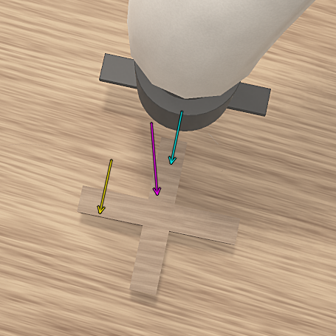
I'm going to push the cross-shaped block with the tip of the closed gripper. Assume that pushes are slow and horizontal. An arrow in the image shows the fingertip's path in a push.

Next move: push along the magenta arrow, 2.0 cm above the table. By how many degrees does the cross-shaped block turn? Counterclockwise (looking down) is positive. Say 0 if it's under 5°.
-12
